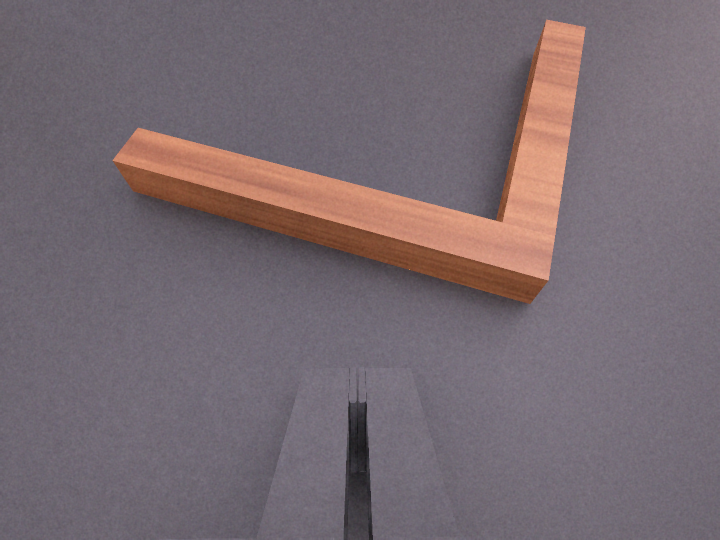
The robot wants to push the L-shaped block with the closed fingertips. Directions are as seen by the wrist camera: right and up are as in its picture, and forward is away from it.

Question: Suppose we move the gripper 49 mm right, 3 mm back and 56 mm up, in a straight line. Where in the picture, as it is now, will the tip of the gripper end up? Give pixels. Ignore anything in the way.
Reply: [540, 191]

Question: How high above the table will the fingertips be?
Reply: 36 mm

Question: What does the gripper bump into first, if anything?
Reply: Nothing
